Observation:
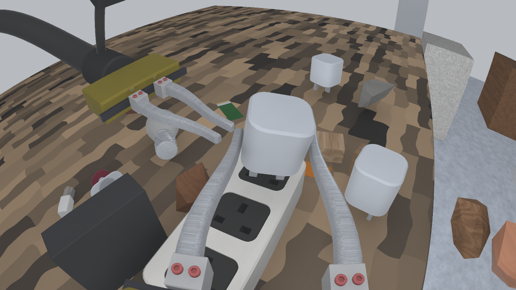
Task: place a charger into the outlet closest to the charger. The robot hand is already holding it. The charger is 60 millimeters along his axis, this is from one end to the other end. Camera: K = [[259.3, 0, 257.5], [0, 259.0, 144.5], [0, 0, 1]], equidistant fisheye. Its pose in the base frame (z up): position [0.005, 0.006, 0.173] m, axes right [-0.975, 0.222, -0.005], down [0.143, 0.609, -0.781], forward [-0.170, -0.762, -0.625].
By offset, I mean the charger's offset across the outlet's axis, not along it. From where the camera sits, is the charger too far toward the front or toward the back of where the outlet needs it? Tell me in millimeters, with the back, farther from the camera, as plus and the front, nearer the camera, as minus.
-6.7 mm
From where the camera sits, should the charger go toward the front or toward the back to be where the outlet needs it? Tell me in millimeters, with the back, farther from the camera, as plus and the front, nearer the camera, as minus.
+6.7 mm
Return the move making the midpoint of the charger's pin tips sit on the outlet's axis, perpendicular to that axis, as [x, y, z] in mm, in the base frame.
[-2.1, -6.3, 0.0]
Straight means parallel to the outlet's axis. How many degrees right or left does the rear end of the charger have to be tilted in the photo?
10° left.
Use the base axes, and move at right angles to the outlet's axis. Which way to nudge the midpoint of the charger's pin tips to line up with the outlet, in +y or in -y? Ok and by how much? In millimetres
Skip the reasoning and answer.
-y, 6.3 mm
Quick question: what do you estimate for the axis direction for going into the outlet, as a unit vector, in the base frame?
[0.00, 0.00, -1.00]
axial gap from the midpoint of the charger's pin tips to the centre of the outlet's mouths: 10.4 mm
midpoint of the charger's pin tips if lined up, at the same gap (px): (266, 162)
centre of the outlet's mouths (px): (266, 171)
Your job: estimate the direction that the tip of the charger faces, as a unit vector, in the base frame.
[0.14, -0.14, -0.98]
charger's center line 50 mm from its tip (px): (279, 122)
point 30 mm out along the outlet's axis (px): (267, 144)
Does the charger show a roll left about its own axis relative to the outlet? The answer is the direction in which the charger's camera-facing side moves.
no
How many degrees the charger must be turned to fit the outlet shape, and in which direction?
25° clockwise
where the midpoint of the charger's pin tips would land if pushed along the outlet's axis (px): (265, 176)
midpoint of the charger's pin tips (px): (266, 167)
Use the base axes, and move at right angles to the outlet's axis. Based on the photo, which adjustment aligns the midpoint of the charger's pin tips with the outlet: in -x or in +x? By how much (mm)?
-x, 2.1 mm
